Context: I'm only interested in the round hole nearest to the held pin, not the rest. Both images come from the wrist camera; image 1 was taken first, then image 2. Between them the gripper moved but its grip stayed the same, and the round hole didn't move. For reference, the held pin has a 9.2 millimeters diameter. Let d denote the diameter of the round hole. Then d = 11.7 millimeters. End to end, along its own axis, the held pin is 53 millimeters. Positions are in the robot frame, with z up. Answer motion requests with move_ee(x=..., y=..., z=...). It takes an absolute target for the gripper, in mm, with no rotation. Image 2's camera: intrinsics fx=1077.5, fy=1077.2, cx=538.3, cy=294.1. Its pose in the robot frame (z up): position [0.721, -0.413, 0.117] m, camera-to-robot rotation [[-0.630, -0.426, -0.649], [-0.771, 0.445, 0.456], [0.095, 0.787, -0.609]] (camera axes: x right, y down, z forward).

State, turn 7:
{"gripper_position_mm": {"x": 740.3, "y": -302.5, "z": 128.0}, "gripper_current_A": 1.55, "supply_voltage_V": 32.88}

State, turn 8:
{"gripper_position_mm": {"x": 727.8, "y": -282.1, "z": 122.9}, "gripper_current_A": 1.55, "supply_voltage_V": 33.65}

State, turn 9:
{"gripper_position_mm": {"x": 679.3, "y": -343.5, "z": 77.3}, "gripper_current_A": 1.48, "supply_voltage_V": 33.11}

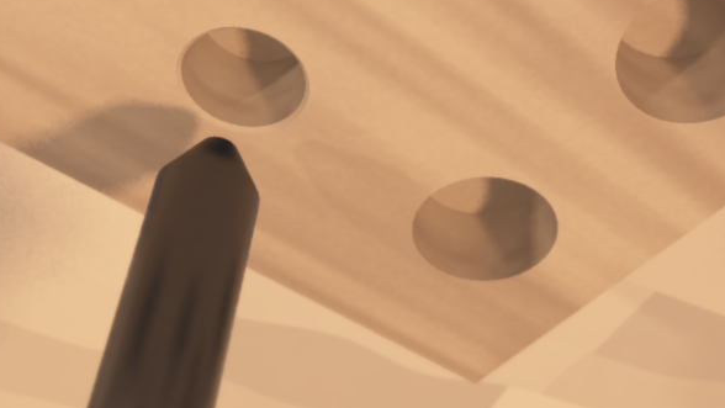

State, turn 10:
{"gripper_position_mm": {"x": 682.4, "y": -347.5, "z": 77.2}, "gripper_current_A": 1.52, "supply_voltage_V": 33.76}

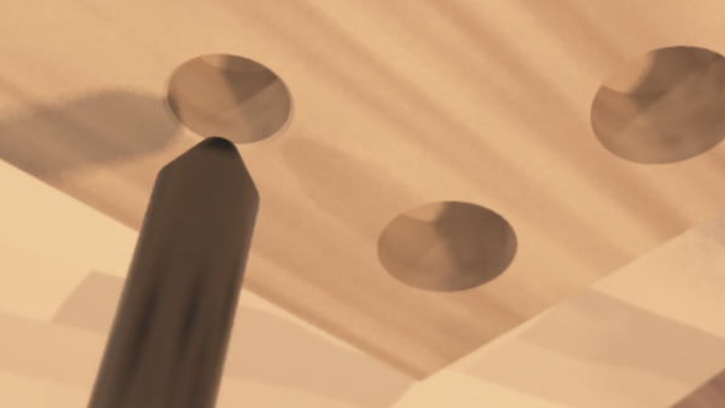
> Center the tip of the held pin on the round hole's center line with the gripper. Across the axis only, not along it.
move_ee(x=681.8, y=-347.4, z=77.2)
